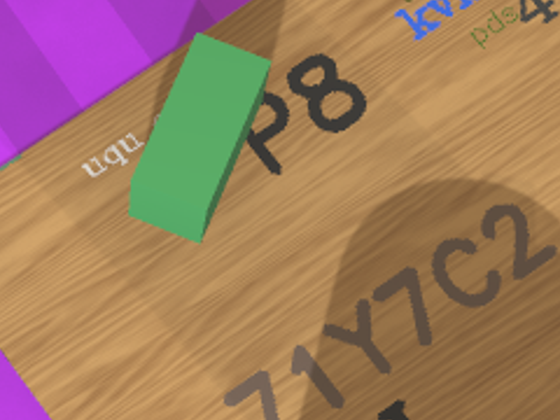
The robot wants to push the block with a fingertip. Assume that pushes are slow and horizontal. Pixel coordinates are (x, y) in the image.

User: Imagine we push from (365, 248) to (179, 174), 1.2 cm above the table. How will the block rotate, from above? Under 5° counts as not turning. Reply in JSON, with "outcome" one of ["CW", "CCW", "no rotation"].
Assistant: {"outcome": "CW"}
